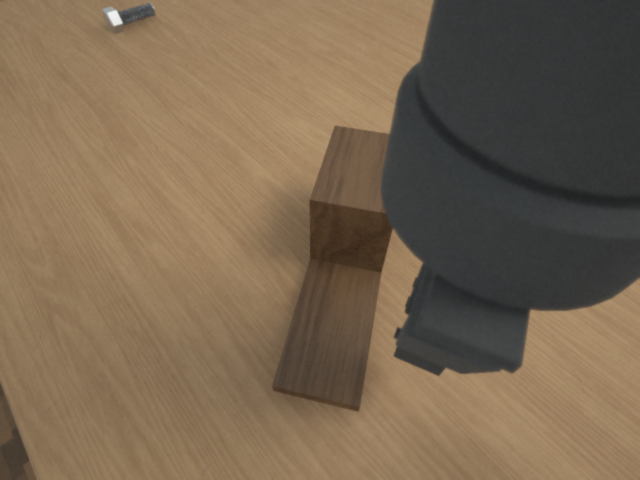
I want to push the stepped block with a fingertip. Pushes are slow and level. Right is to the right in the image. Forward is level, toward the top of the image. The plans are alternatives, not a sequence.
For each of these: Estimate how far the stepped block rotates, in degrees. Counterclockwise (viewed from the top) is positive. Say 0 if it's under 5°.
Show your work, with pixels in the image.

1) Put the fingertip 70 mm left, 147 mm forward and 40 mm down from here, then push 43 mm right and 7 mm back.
Center of mass: (354, 219)
Path: (294, 191) to (348, 198)
Looking along the push, its line passes 37 mm left of the center of mass.
Pushing on the left turns it clockwise.
Answer: -20

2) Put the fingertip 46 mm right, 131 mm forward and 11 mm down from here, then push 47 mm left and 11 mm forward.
Center of mass: (354, 219)
Path: (453, 180) to (386, 169)
Looking along the push, its line passes 45 mm right of the center of mass.
Pushing on the right turns it counterclockwise.
Answer: 14

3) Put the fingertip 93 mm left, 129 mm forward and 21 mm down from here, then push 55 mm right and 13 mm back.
Center of mass: (354, 219)
Path: (262, 190) to (337, 203)
Looking along the push, its line passes 12 mm left of the center of mass.
Pushing on the left turns it clockwise.
Answer: -12

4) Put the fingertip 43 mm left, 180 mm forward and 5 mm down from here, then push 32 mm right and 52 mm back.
Center of mass: (354, 219)
Path: (329, 130) to (376, 176)
Looking along the push, its line passes 27 mm left of the center of mass.
Pushing on the left turns it clockwise.
Answer: -13

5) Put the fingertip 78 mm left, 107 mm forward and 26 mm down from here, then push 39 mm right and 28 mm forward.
Center of mass: (354, 219)
Path: (281, 218) to (334, 190)
Looking along the push, its line passes 34 mm left of the center of mass.
Pushing on the left turns it clockwise.
Answer: -14
